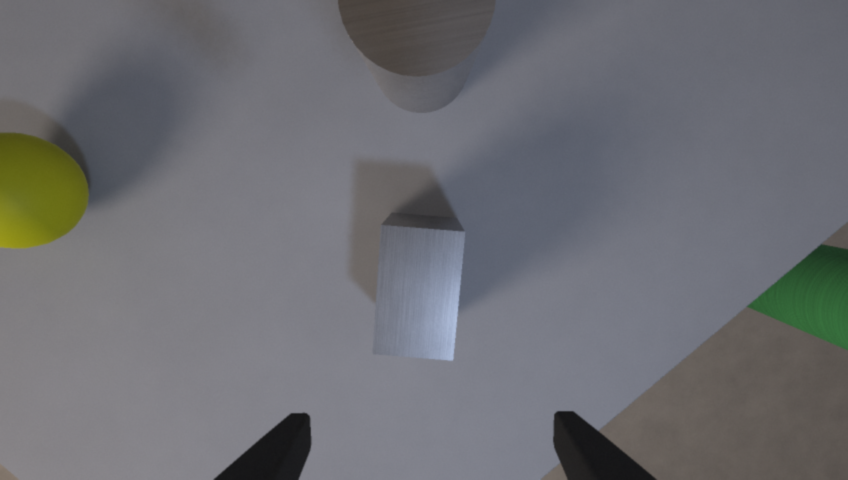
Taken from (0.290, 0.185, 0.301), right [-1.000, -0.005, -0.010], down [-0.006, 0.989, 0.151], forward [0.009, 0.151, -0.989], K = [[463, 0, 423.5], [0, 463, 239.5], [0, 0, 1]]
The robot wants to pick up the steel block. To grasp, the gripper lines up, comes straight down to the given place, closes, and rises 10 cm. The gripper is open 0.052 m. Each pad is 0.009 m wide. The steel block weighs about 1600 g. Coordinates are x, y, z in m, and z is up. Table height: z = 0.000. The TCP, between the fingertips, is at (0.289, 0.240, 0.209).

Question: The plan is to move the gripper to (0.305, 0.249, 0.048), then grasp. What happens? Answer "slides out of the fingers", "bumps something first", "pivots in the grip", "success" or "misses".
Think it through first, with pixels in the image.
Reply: Open fingertips: (354, 285) and (447, 284)
Their height above the table: 0.048 m
Way in: a finger hits the steel block at (449, 300).
Answer: bumps something first
